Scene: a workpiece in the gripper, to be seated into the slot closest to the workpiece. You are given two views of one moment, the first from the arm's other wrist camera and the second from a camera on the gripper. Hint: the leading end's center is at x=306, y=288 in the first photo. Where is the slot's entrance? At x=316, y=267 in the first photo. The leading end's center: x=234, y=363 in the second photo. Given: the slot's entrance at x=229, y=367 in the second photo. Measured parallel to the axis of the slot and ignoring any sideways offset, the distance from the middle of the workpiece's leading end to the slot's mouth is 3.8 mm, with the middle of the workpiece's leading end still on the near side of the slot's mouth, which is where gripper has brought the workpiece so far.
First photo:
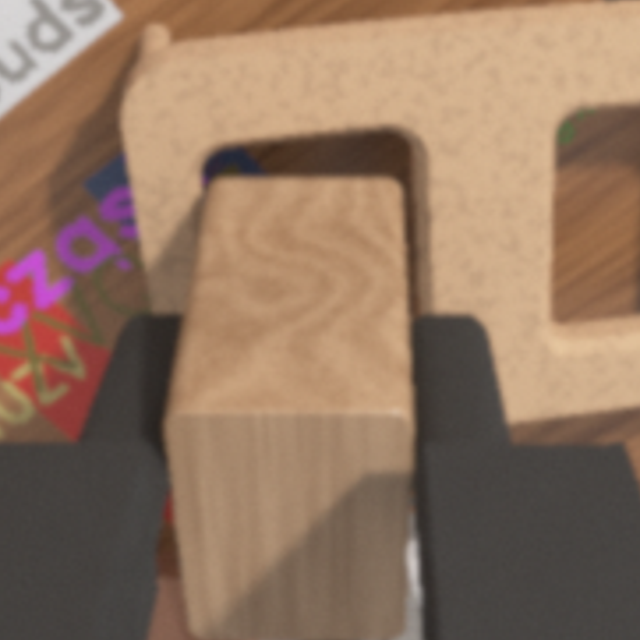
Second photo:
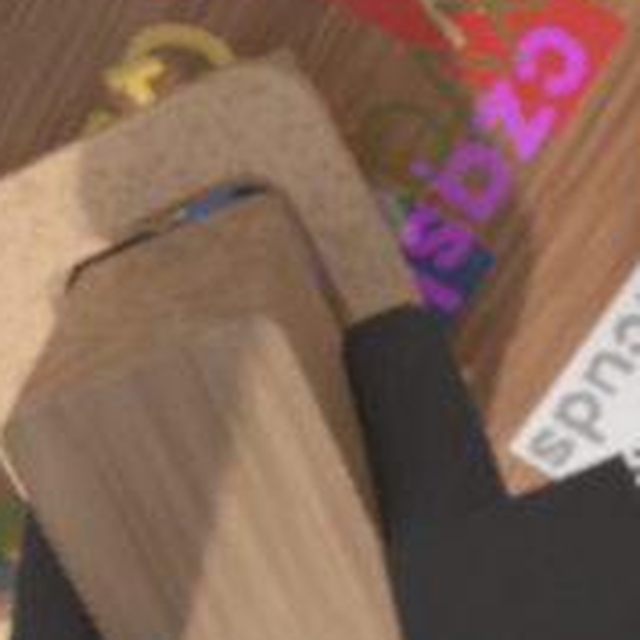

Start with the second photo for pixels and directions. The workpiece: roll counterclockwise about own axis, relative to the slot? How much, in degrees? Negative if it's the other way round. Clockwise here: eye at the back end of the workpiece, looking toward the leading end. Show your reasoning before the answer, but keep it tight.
Across its leading end, its midline runs from x=136, y=404 to x=335, y=321
Matched to the slot, that would run from x=138, y=408 to x=333, y=316
So it's rolled about 3° clockwise
Final answer: -3

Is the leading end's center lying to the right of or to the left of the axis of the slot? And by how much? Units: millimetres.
right, 0.4 mm

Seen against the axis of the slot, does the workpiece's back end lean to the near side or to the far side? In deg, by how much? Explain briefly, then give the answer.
If it were straight, the workpiece would be seen about 24° from end-on
It's seen about 19° from end-on
Its back end leans 24 - 19 = 5° to the near side, so its leading end points to the far side
Final answer: near side, 5°

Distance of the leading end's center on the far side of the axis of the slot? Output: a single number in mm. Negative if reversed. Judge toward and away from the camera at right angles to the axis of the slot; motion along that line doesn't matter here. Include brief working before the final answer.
The second photo: leading end at x=234, y=363, slot at x=229, y=367
The first photo: leading end at x=306, y=288, slot at x=316, y=267
Let g be the gap along the axis, d the offset away from the second photo's camera, and s the offset to the right in the second photo
s ≈ 0.4 mm
In the second photo it looks -0.8 mm out along the axis: 0.41 g + 0.91 d = -0.8
In the first photo it looks 3.1 mm out along the axis: 0.54 g - 0.52 d - 0.66 s = 3.1
Solving: g = 3.8 mm, d = -2.6 mm
Final answer: -2.6

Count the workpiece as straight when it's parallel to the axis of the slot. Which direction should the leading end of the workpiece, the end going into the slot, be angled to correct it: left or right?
right

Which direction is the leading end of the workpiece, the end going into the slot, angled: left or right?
left
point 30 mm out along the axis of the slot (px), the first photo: x=337, y=375
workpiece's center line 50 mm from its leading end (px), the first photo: x=294, y=495
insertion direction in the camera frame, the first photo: [-0.13, -0.57, 0.81]
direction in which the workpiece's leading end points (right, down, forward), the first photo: [0.00, -0.58, 0.81]
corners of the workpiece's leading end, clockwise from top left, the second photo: x=71, y=273, x=274, y=185, x=392, y=449, x=197, y=526
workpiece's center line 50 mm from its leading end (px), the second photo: x=220, y=516
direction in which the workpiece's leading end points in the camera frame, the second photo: [0.09, -0.26, 0.96]
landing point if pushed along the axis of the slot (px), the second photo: x=238, y=353
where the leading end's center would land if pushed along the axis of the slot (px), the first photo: x=304, y=276
